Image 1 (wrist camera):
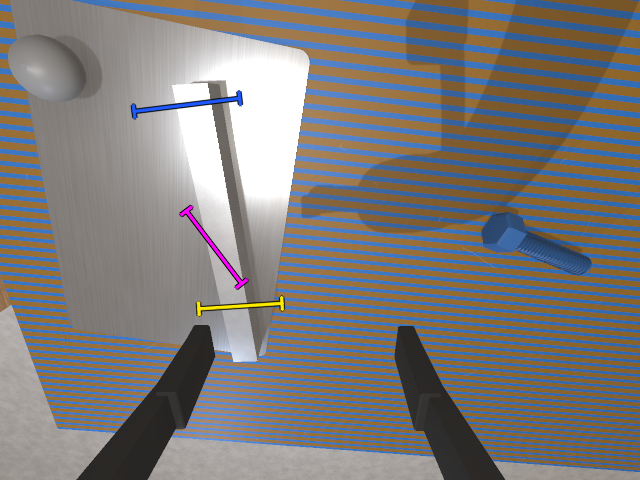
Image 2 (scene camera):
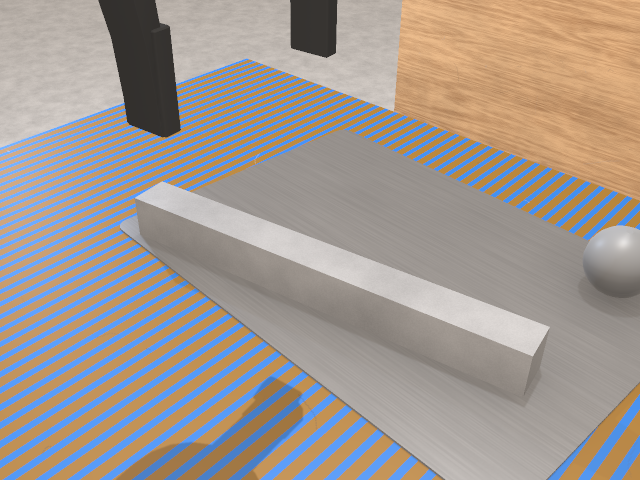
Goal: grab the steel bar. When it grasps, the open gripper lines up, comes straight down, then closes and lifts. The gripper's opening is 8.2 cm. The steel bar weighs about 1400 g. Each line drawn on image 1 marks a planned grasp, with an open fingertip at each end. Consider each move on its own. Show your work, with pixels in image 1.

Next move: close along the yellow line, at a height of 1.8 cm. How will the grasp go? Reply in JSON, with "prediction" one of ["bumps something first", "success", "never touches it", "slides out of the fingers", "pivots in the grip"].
Open fingertips: [198, 308] and [281, 303]
Way in: clear.
The fingers overlap it by 0.9 cm from their tips.
Width at the pads: 2.4 cm
Once gripped, the pads press on it head-on.
Weight: about 1400 g
Center of mass: [227, 243], 6.6 cm horizontally from the middle of where it's gripped
That's more twist than the pads can resist.
Answer: {"prediction": "pivots in the grip"}

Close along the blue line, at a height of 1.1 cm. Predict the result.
Open fingertips: [134, 111] and [239, 98]
Way in: clear.
The fingers overlap it by 1.6 cm from their tips.
Width at the pads: 2.4 cm
Once gripped, the pads press on it head-on.
Weight: about 1400 g
Center of mass: [227, 243], 11.5 cm horizontally from the middle of where it's gripped
That's more twist than the pads can resist.
Answer: It swings in the fingers, since they grip too far from its center of mass.
